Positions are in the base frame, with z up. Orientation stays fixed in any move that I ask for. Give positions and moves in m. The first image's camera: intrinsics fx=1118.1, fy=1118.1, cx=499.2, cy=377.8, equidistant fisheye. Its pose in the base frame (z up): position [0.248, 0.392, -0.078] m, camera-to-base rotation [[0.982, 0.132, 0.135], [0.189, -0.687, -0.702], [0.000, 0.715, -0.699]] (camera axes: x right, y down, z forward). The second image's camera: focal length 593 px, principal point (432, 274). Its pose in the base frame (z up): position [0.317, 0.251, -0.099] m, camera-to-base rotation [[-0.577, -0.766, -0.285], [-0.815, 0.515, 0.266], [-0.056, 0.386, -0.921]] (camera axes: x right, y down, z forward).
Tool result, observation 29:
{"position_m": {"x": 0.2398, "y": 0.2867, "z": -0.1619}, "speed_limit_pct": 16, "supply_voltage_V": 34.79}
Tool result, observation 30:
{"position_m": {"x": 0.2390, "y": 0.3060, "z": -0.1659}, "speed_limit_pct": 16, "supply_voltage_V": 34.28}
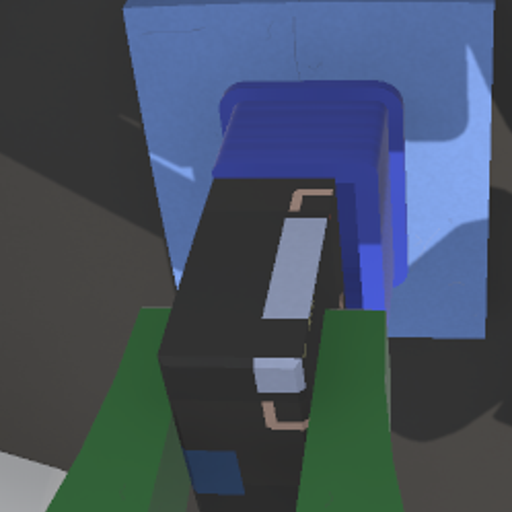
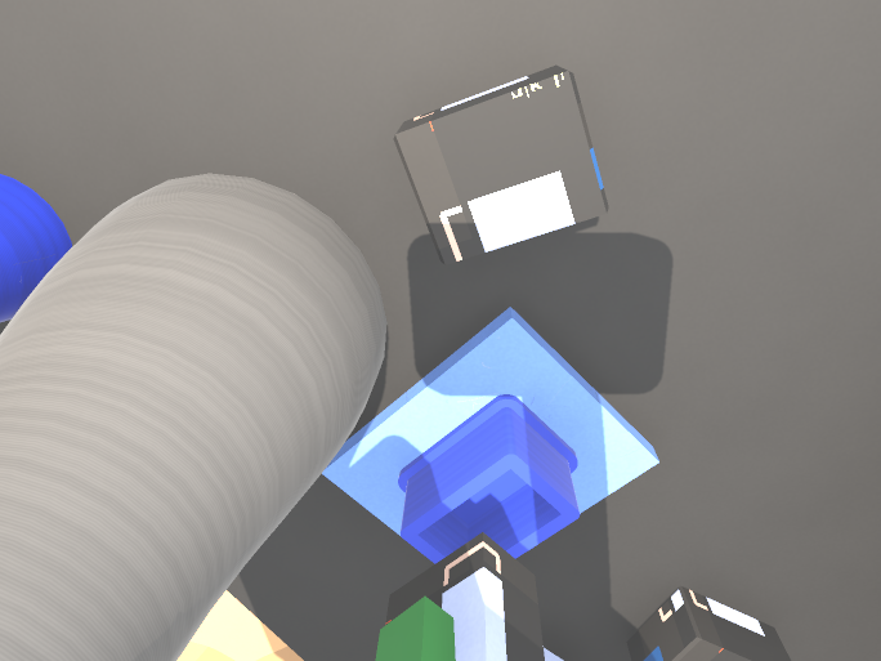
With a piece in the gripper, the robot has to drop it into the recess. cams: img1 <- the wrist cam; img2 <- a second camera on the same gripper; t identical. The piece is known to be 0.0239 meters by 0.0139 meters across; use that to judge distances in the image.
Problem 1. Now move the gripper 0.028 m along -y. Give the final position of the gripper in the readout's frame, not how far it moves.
{"x": 0.2390, "y": 0.2780, "z": -0.1659}
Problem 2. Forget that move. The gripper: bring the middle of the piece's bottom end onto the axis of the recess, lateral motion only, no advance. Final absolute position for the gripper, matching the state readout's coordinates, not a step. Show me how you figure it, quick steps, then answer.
Now at {"x": 0.2390, "y": 0.3060, "z": -0.1659}
Move by {"x": 0.0017, "y": -0.0075, "z": 0.0000}
x: 0.2390 + 0.0017 = 0.2407
y: 0.3060 - 0.0075 = 0.2985
z: -0.1659 + 0.0000 = -0.1659
Final answer: {"x": 0.2407, "y": 0.2985, "z": -0.1659}
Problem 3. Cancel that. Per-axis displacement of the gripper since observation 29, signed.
{"x": -0.0008, "y": 0.0193, "z": -0.0040}
